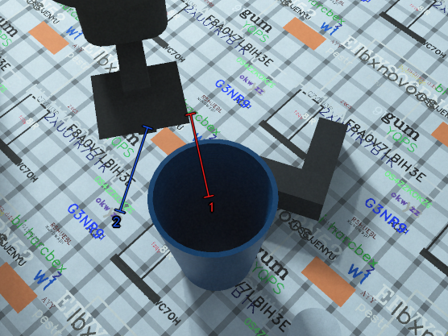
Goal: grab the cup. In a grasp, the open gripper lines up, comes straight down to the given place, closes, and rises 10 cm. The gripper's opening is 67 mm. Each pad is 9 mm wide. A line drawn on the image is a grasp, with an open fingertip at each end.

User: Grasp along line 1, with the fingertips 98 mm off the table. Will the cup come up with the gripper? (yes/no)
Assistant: yes
